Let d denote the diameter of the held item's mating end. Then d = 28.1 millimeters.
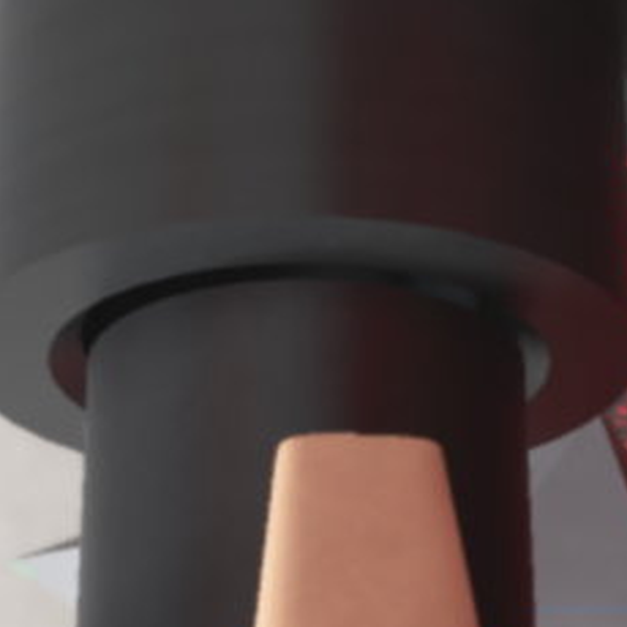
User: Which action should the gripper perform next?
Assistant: Move the held item 0.5 mm left and 3.9 mm away from the camera. Then guide it straight in.
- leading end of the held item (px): (306, 372)
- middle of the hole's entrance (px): (298, 372)
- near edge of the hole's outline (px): (298, 277)
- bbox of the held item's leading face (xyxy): [89, 279, 524, 448]
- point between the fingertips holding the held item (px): (321, 570)
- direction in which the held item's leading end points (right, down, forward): [0.00, -0.93, 0.36]
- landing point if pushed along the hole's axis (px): (306, 349)
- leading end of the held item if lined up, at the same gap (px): (298, 395)
